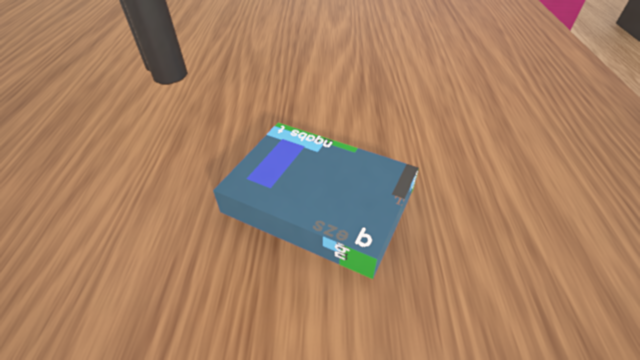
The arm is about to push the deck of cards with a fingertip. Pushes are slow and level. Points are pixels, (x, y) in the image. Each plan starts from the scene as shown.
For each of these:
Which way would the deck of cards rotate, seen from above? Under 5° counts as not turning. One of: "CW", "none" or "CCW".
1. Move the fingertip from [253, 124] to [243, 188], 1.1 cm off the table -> CCW
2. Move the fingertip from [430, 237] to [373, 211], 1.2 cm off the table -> none
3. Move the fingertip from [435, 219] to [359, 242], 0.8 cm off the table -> CW
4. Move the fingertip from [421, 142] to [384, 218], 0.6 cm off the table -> CW
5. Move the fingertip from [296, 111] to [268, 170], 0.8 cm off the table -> CCW
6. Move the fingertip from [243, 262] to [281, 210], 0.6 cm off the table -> CW
